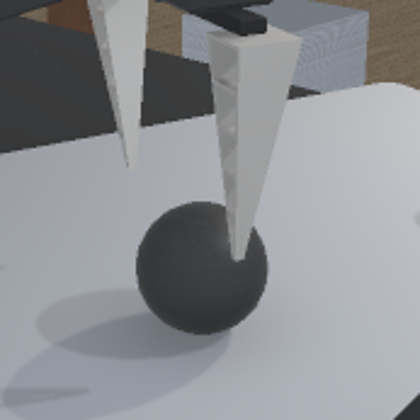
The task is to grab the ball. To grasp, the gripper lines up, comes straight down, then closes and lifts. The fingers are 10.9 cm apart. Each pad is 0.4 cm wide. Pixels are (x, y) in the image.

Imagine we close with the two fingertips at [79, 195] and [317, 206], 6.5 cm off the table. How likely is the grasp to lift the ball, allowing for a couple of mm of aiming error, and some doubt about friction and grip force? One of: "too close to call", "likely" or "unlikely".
unlikely
